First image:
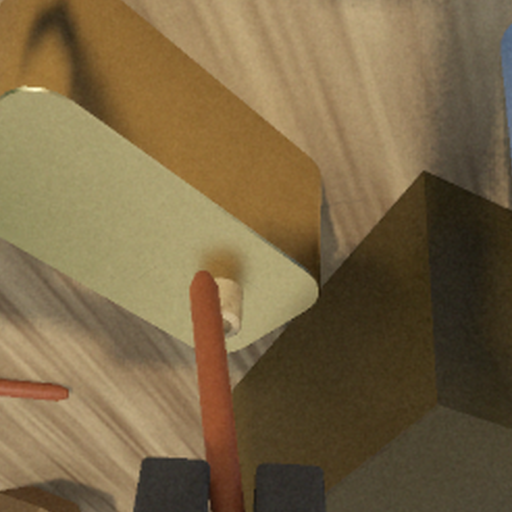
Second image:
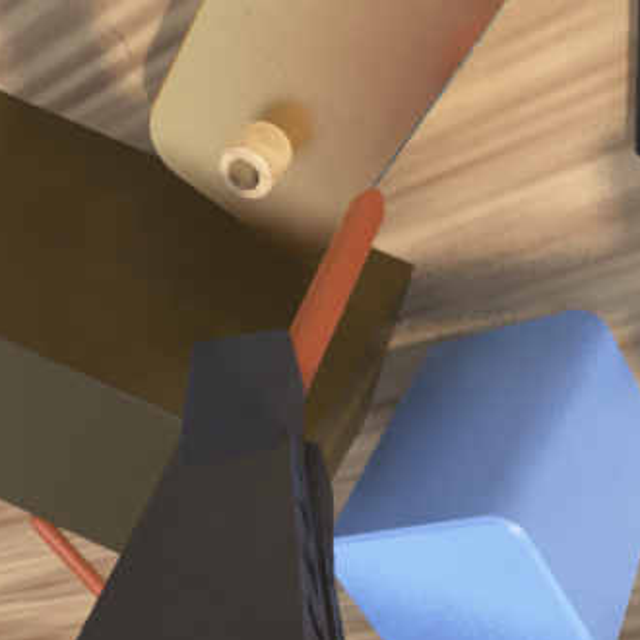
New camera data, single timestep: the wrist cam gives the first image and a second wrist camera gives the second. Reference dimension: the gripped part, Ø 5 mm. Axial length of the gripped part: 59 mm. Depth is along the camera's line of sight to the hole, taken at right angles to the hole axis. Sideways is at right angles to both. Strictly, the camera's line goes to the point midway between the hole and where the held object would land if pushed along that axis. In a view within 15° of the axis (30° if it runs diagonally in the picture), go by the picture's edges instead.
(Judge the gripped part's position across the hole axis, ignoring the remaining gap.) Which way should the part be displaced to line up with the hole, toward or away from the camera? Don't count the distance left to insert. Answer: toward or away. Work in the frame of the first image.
away
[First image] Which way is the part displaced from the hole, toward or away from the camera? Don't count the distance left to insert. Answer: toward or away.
toward
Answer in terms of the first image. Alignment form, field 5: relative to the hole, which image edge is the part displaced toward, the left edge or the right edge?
Left edge
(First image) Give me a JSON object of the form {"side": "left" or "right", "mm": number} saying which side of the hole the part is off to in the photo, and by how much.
{"side": "left", "mm": 3.5}
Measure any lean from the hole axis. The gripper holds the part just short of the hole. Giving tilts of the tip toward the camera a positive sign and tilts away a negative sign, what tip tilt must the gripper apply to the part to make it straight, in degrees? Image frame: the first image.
+2°
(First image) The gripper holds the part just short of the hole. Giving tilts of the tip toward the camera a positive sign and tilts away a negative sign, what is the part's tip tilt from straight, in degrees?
-2°
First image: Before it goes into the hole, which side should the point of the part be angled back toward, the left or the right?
It should be angled back toward the right.
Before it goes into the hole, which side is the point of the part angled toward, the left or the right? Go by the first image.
It's angled toward the left.
